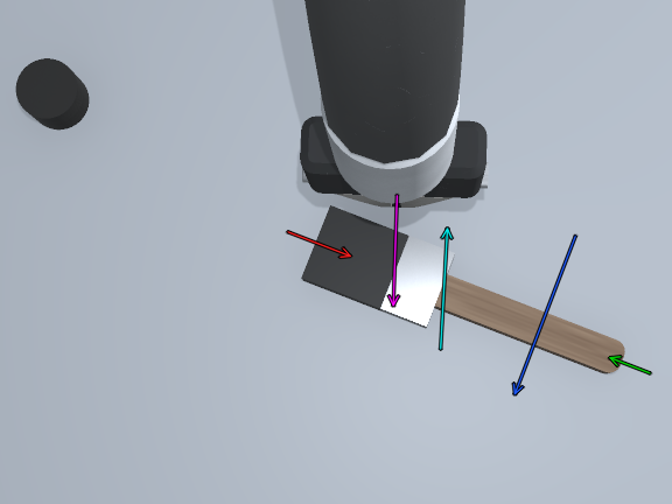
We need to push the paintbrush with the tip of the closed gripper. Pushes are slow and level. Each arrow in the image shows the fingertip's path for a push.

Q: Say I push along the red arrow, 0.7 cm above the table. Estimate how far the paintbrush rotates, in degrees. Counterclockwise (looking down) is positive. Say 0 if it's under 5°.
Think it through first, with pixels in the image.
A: The push goes from (287, 231) to (350, 256).
In the image, it goes mostly right.
The center of mass is at (440, 291).
The push's line passes through the center of mass.
Pushing right, through the center of mass, slides it with almost no turn.
Answer: 0
